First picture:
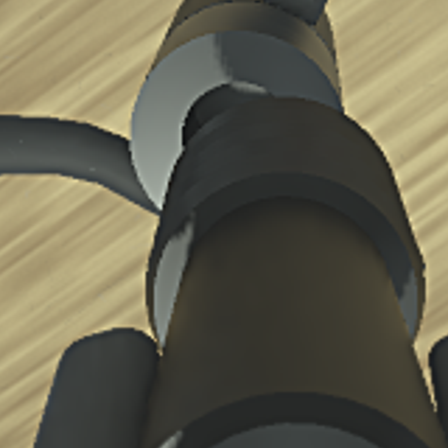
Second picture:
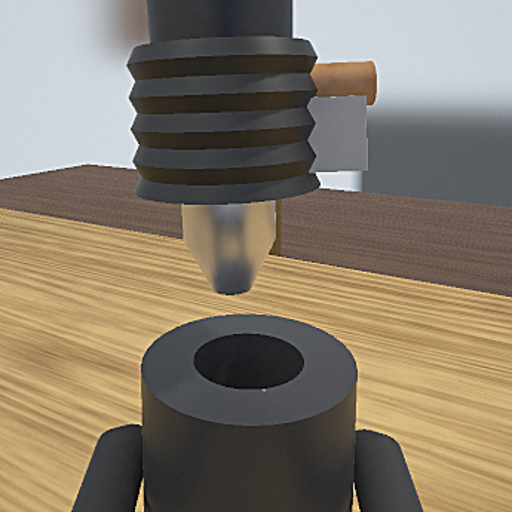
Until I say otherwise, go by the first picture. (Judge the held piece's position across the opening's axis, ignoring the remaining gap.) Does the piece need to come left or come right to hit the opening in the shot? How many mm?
Left, 5.6 mm
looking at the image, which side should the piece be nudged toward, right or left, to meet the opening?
left
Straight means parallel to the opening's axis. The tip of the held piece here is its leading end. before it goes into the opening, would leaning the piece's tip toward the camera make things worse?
no
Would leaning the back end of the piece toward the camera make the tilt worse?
Yes
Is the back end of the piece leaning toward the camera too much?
Yes
